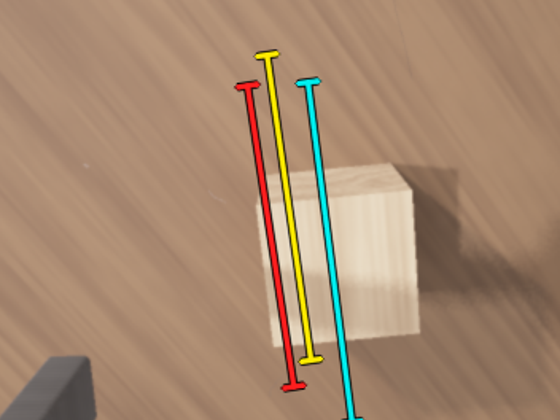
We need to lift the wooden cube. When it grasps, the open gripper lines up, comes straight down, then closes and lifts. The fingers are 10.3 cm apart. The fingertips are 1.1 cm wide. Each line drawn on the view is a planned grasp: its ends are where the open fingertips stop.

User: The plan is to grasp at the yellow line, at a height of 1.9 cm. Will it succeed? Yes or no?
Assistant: Yes
